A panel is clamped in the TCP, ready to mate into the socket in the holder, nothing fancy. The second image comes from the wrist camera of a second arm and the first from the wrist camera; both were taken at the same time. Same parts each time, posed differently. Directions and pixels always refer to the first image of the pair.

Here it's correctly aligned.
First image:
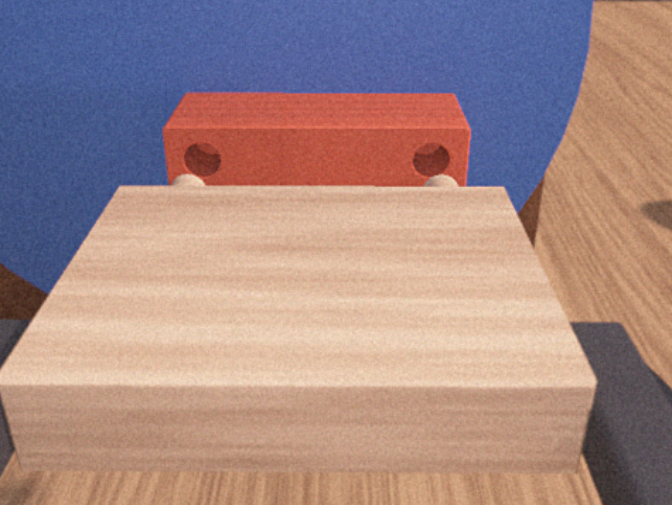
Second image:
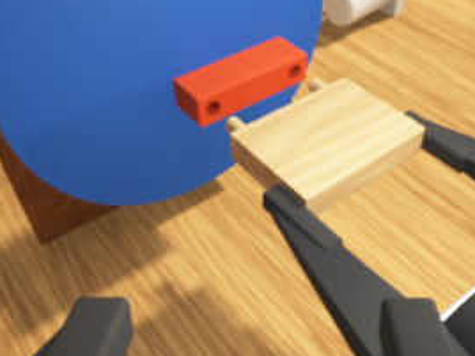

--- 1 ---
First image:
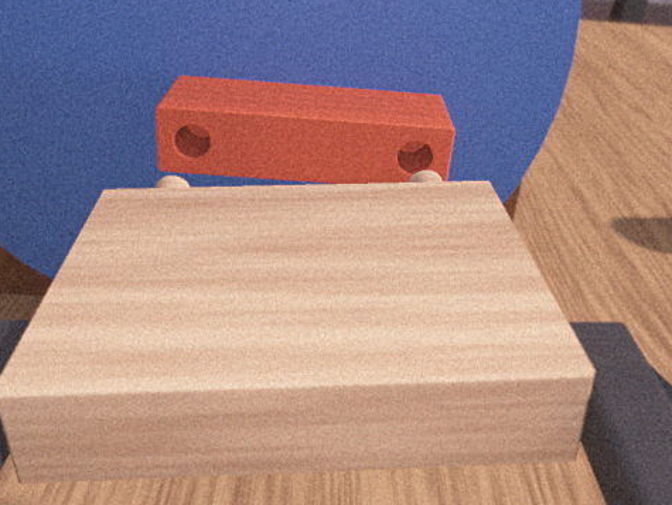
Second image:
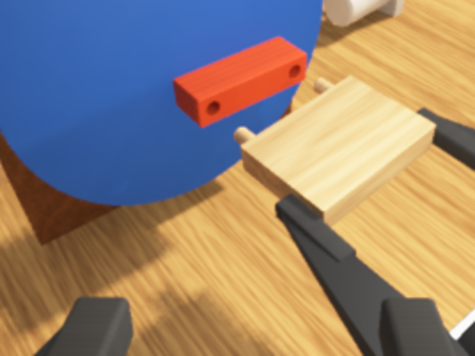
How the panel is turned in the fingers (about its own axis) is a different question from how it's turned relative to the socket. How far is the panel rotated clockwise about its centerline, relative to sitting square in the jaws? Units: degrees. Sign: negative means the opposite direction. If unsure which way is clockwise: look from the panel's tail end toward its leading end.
0

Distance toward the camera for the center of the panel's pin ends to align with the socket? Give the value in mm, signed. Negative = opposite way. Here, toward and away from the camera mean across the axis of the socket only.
+0.1

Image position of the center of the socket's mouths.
(304,150)

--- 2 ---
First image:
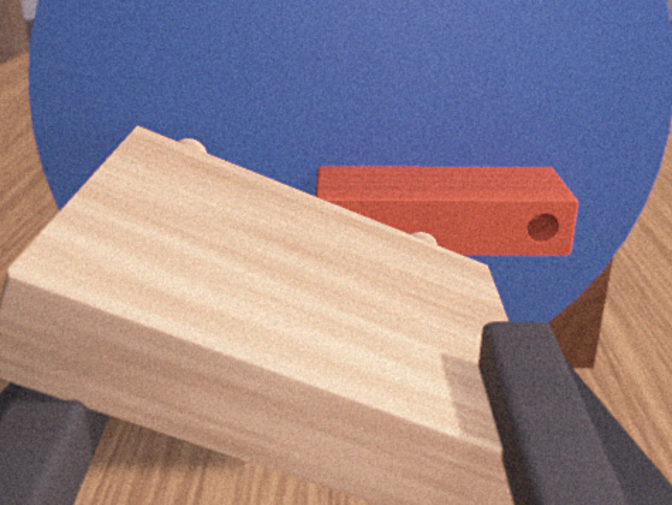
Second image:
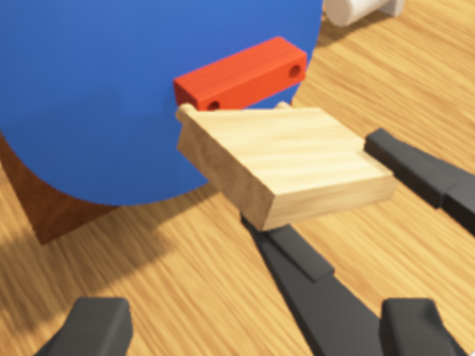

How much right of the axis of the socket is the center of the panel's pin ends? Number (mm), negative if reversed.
-25.7

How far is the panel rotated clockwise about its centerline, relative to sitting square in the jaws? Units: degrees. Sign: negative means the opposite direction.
+23

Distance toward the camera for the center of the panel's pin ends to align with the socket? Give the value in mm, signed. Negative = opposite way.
-22.4

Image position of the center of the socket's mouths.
(444,228)
